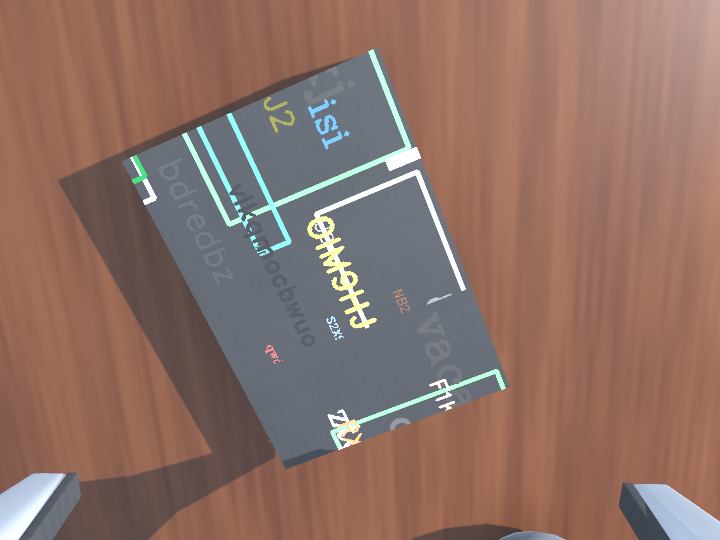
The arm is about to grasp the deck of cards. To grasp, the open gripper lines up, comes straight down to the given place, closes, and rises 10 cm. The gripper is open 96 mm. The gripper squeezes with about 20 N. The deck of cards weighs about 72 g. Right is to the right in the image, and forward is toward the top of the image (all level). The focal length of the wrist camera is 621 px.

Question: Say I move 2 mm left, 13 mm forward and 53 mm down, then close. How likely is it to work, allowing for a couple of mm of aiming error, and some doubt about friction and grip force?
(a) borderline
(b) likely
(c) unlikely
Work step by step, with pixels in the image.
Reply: Open fingertips: (154, 310) and (534, 317)
Their height above the table: 8 mm
Way in: clear.
The fingers overlap it by 9 mm from their tips.
Width at the pads: 68 mm
Once gripped, the pads press on it about 25° from head-on.
Weight: about 72 g
Center of mass: (328, 269), 13 mm horizontally from the middle of where it's gripped
The pads can hold that.
Answer: b
